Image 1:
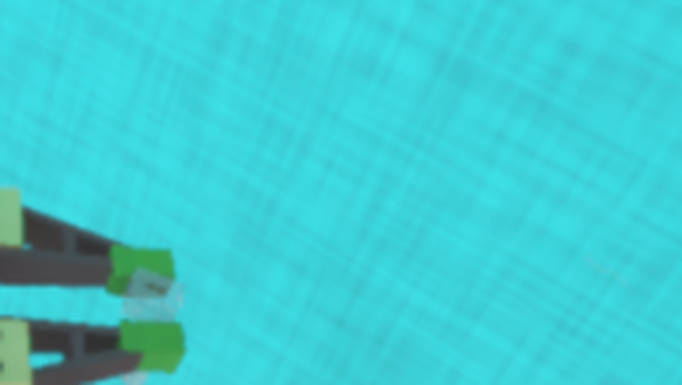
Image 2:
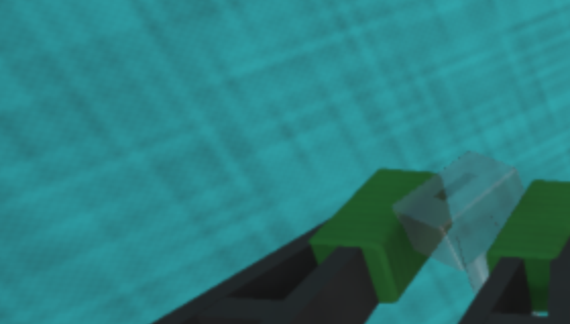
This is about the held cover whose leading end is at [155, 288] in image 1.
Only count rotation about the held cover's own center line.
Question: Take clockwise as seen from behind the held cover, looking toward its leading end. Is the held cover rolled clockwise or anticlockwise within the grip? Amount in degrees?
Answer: 25 deg anticlockwise

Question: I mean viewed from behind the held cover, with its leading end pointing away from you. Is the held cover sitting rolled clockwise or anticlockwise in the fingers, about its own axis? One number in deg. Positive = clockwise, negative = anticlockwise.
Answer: -25

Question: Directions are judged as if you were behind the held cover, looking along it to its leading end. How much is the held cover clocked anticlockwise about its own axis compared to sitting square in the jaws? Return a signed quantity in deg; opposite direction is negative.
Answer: 25

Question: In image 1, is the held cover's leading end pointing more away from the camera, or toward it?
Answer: toward
